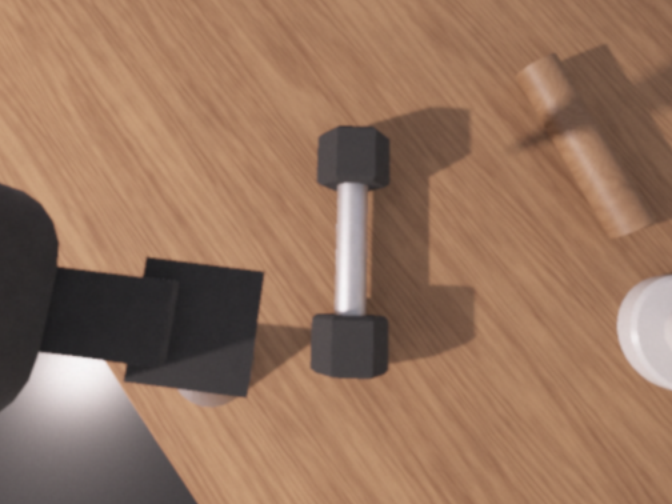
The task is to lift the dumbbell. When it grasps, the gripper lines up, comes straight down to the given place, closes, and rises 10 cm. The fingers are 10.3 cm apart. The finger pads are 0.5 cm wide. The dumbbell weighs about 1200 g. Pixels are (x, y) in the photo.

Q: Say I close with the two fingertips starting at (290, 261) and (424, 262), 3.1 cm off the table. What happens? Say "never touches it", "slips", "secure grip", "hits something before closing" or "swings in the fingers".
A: slips
